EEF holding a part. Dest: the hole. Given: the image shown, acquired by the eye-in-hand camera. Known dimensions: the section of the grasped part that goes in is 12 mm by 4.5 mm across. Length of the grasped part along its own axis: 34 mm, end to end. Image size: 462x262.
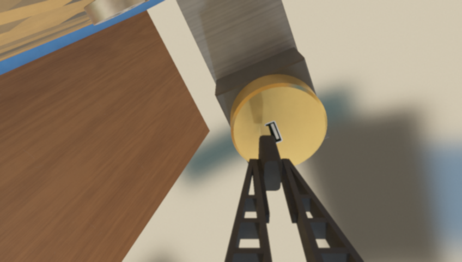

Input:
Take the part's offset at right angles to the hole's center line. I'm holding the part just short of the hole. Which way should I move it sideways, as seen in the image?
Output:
Right.
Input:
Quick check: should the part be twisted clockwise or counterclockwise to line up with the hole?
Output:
counterclockwise
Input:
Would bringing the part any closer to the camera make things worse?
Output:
Yes
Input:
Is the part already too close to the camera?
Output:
Yes
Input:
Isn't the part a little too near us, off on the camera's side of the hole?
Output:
Yes
